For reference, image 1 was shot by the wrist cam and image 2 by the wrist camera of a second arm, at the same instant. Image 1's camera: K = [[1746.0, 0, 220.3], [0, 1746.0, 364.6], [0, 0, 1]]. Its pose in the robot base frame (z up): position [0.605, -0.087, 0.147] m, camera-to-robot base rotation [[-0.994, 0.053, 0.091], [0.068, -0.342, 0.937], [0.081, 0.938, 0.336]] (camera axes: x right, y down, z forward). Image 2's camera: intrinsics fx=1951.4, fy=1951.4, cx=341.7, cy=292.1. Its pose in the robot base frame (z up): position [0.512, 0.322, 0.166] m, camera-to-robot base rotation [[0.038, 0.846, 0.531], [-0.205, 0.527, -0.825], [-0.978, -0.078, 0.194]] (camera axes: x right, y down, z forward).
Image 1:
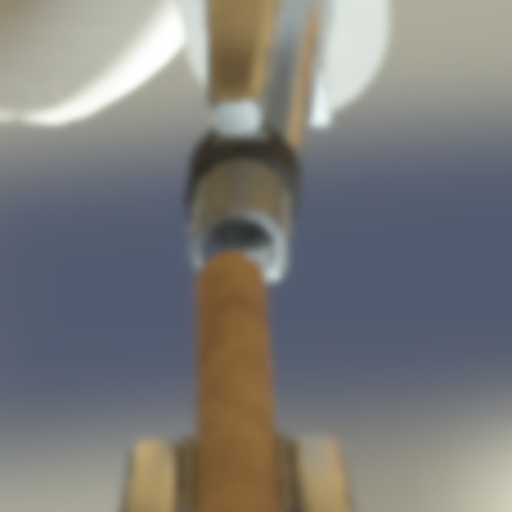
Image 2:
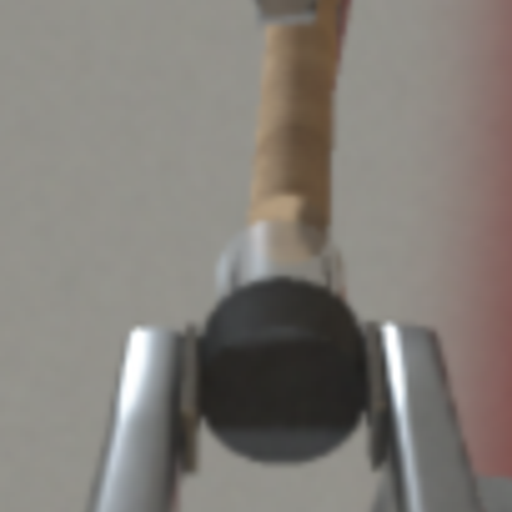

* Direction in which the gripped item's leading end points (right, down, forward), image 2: [-0.01, 0.58, -0.81]
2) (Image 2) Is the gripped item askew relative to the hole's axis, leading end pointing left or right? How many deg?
3° left
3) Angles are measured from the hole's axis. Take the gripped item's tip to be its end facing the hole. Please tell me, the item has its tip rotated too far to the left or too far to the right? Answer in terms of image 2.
Too far to the left.
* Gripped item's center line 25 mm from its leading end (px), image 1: [233, 379]
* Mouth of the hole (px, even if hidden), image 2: [281, 272]
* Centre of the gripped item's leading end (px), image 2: [288, 230]
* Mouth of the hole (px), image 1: [238, 251]
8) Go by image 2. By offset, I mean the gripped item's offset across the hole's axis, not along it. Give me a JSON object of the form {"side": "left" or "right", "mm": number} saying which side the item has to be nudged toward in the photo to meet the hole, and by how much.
{"side": "left", "mm": 0.9}
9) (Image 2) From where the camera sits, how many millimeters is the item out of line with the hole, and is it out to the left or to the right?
0.9 mm, to the right
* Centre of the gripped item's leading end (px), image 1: [230, 283]
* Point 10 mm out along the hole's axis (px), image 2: [280, 226]
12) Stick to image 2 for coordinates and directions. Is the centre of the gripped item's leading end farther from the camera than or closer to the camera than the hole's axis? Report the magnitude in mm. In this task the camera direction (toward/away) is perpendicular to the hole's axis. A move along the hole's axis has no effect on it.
0.5 mm farther
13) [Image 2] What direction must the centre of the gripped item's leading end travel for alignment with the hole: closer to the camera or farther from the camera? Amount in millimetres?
0.5 mm closer
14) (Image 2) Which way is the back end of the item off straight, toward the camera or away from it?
Toward the camera, by 4°.
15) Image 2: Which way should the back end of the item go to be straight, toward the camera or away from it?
Away from the camera, by 4°.
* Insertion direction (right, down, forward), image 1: [0.05, -0.56, 0.83]
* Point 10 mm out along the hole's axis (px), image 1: [235, 288]
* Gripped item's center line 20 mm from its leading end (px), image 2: [294, 139]
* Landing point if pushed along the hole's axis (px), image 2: [289, 276]
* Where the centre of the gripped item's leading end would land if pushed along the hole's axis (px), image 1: [233, 246]
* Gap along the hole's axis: 9.9 mm
